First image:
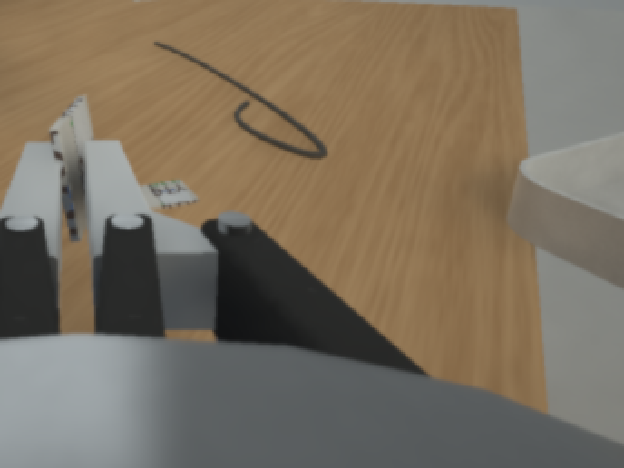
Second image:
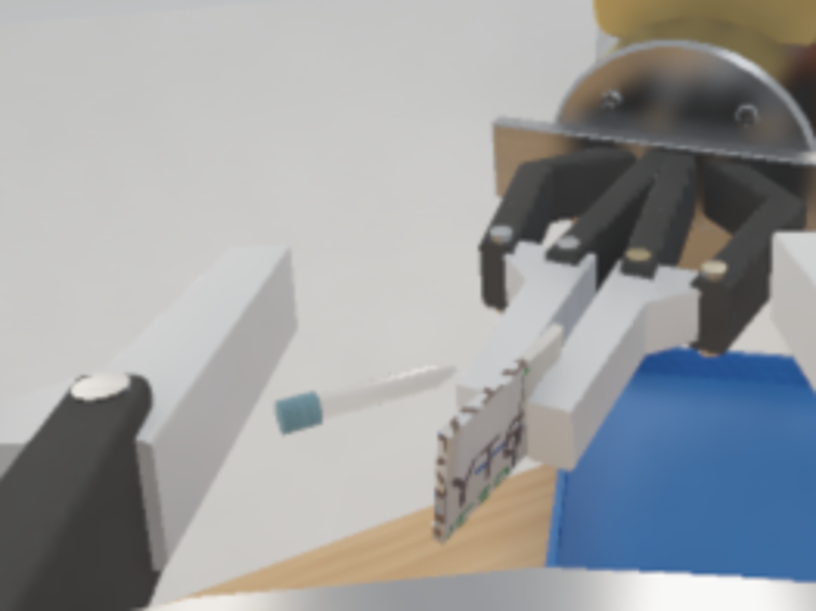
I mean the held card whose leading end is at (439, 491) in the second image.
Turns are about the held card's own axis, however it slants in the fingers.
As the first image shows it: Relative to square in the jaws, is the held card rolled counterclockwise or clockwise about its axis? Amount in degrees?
Counterclockwise, 9°

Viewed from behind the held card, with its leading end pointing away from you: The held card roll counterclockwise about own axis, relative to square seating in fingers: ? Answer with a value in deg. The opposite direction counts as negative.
9

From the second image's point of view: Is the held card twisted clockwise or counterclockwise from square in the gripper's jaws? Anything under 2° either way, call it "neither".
Clockwise

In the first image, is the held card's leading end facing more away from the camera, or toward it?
Away

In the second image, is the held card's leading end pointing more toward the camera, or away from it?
Toward
